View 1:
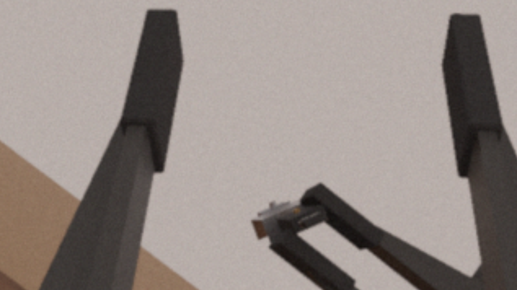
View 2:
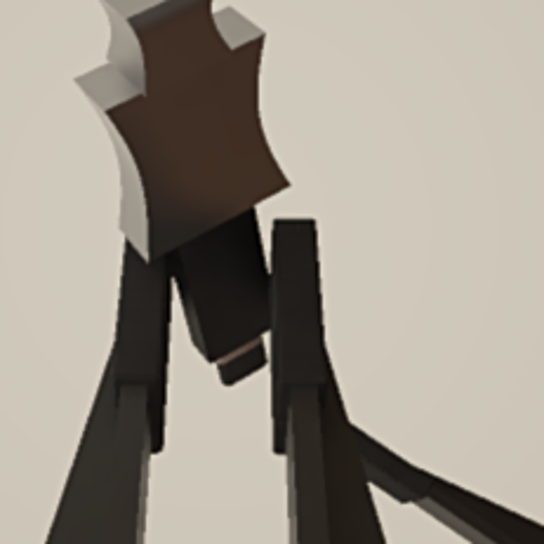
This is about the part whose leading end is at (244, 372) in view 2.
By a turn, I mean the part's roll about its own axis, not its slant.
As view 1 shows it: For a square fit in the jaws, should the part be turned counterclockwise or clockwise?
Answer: Counterclockwise
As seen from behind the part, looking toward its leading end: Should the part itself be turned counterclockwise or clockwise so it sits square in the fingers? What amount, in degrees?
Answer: 31° clockwise
